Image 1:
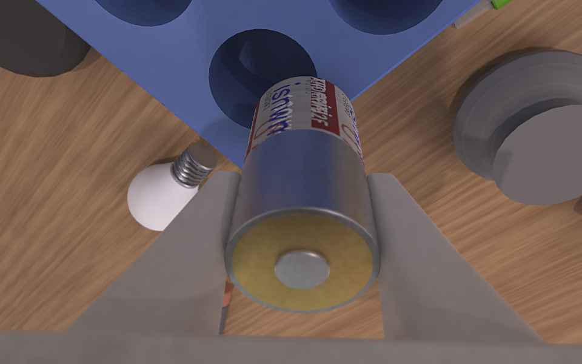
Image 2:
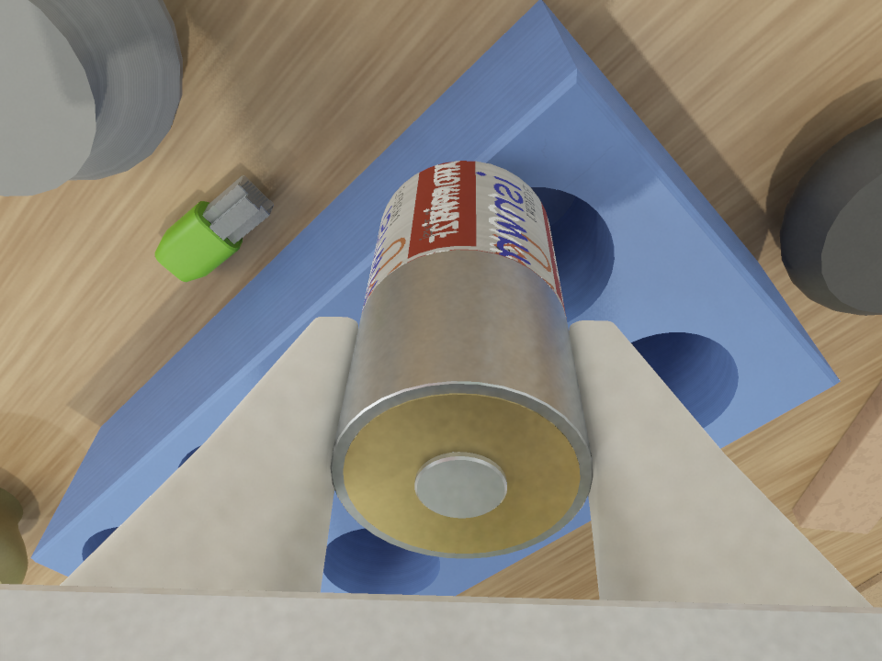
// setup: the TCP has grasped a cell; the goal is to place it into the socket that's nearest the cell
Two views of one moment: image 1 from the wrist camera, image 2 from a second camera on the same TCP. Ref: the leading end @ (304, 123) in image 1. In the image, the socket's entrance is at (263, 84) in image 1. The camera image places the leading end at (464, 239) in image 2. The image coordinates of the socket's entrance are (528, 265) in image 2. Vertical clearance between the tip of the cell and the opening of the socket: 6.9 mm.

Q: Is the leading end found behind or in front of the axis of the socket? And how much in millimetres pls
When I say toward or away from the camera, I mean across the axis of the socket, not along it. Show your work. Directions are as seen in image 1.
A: Image 1: leading end at (304, 123), socket at (263, 84)
Image 2: leading end at (464, 239), socket at (528, 265)
Let g be the gap along the axis, d the offset away from image 1's camera, and s the offset to the right in image 1
s ≈ 15.5 mm
In image 1 it looks 8.0 mm out along the axis: 0.43 g + 0.89 d - 0.11 s = 8.0
In image 2 it looks -7.4 mm out along the axis: 0.54 g - 0.78 d - 0.33 s = -7.4
Solving: g = 6.8 mm, d = 7.6 mm
Final answer: 7.6 mm behind

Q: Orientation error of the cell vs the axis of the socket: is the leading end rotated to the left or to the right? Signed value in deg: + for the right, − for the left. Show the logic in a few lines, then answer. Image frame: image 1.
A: Leading end at (304, 123)
50 mm back along its center line: (302, 230)
If it were straight, that would be at (294, 230)
The difference has a component of 7.8 px to the right
At about 4.3 px/mm, that's 7.8 / 4.3 = 1.8 mm
Its tail end leans asin(1.8 / 50) = 2° that way, so its leading end points to the left
Final answer: -2

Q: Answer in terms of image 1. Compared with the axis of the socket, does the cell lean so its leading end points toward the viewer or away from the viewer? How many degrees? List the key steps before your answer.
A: Leading end at (304, 123)
50 mm back along its center line: (302, 230)
If it were straight, that would be at (294, 230)
The difference has a component of 1.3 px toward the viewer
At about 3.13 px/mm, that's 1.3 / 3.13 = 0.4 mm
Its tail end leans asin(0.4 / 50) = 0° that way
Final answer: 0°

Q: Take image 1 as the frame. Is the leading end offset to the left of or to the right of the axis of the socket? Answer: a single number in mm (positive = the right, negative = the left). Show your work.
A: Leading end at (304, 123), socket at (263, 84)
Gap along the axis ≈ 6.9 mm
Pushed straight in, it lands at (305, 113)
Its miss has a component of 46.5 px to the right
Scale that way ≈ 3.01 px/mm
Offset = 46.5 / 3.01 = 15.4 mm
Final answer: 15.4
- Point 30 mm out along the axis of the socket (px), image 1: (249, 131)
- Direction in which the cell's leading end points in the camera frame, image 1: [0.03, -0.60, 0.80]
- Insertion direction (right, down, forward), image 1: [0.07, -0.60, 0.79]
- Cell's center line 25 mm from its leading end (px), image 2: (463, 314)
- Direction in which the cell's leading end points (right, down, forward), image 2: [0.03, -0.60, 0.80]
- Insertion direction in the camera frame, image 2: [0.00, -0.60, 0.80]
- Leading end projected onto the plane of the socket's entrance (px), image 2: (463, 222)

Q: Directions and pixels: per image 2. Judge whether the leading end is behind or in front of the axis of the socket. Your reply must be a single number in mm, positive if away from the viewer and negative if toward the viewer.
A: -12.2

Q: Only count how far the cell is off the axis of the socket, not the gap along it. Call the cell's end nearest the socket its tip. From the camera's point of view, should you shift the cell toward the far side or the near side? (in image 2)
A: The far side
